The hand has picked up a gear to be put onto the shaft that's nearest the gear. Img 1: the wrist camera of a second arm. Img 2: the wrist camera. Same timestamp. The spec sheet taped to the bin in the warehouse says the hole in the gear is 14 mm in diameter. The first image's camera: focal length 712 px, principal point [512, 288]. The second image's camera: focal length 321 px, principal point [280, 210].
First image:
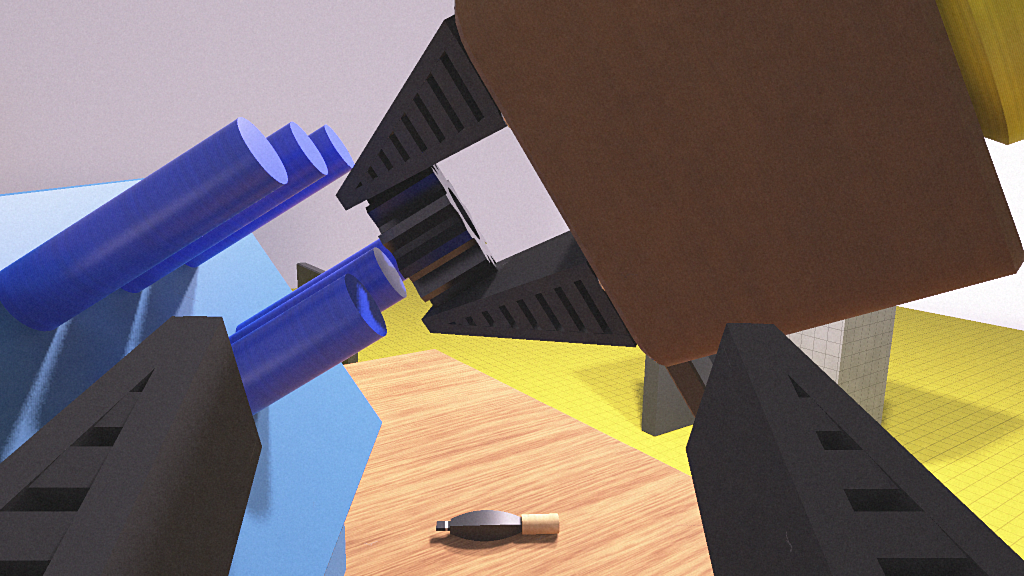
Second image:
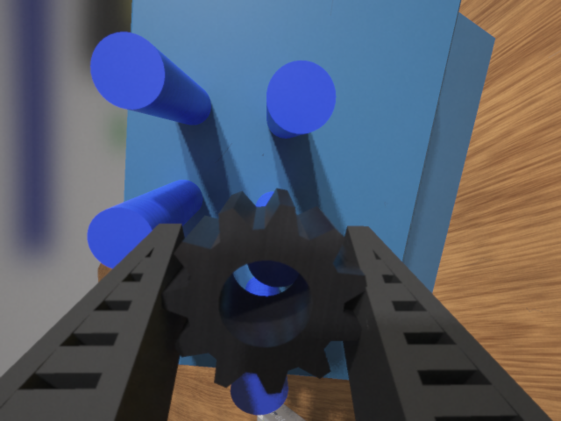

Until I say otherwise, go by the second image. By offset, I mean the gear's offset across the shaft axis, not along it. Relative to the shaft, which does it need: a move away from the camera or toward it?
away
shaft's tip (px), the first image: [390, 272]
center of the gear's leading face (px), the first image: [402, 251]
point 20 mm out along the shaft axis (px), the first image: [463, 228]
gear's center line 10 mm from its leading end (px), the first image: [438, 229]
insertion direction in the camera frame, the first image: [-0.86, 0.51, 0.08]
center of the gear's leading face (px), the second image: [266, 263]
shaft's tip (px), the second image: [278, 257]
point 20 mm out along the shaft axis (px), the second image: [282, 302]
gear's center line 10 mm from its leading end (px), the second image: [266, 284]
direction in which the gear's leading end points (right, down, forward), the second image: [-0.04, -0.20, 0.98]
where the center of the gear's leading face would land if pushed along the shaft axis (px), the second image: [266, 255]
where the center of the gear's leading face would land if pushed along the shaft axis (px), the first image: [384, 262]

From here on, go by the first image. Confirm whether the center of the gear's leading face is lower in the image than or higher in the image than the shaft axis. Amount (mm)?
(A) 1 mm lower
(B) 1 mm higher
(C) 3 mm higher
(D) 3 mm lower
C

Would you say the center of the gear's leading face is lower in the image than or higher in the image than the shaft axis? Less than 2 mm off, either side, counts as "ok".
higher
